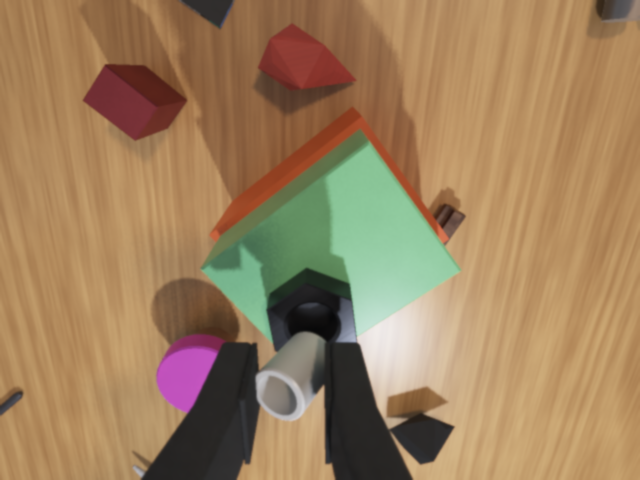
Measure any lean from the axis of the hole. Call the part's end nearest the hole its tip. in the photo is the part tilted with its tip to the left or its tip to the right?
right
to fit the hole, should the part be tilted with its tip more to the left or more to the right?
left
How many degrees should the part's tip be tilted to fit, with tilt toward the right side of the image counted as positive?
-26.9°
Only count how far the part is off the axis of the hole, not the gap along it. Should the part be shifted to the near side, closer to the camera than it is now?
Yes
